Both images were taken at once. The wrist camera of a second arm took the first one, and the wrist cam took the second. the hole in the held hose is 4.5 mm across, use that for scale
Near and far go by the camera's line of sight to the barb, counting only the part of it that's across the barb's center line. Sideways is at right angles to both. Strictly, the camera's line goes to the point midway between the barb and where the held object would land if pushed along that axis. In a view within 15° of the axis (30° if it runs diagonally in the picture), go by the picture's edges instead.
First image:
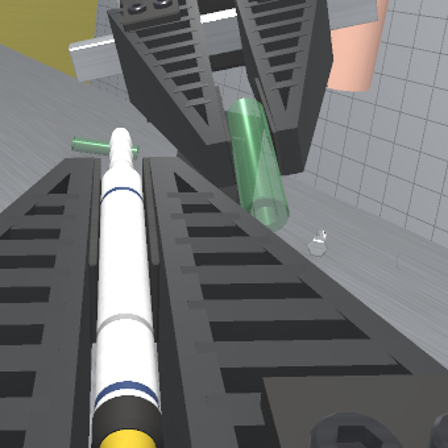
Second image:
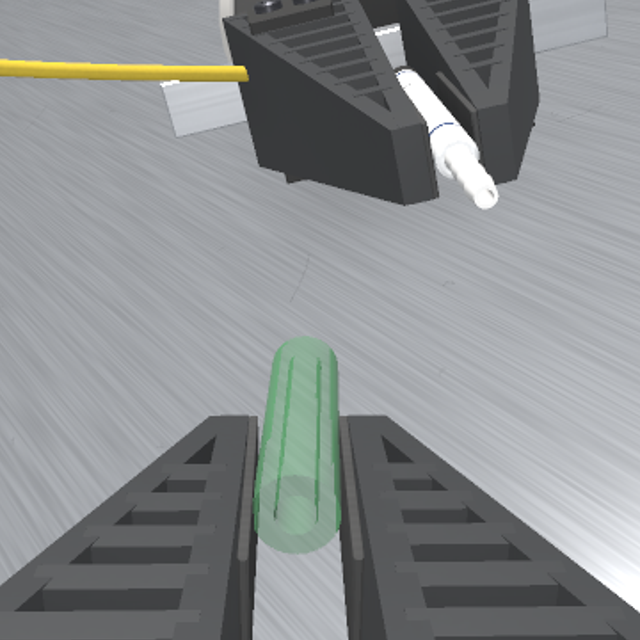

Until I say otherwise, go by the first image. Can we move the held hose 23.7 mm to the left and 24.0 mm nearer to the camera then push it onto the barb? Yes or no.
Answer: No. Swing the held hose's back end 5 degrees to the left and 6 degrees further from the camera, pivoting on its leading end. Then make that move, and guide it straight on.
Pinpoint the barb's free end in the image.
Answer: (120, 135)
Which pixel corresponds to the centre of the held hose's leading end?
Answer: (265, 216)
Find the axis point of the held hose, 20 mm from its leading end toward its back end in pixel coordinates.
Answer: (255, 161)
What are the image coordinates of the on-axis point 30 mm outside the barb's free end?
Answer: (119, 80)
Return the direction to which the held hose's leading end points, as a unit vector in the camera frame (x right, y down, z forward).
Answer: [-0.03, 0.49, -0.87]
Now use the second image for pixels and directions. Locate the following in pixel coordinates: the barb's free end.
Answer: (486, 197)
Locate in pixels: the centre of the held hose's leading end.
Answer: (305, 366)
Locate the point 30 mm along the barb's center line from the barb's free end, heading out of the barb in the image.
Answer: (549, 284)
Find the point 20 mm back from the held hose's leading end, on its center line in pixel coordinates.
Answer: (301, 426)
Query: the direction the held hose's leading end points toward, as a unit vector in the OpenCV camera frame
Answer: [0.00, -0.38, 0.93]
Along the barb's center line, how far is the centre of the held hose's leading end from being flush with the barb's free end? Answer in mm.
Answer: 0.9 mm
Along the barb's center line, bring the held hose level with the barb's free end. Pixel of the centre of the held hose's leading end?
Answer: (304, 363)
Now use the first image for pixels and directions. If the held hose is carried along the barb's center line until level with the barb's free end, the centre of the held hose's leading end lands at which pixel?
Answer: (266, 218)
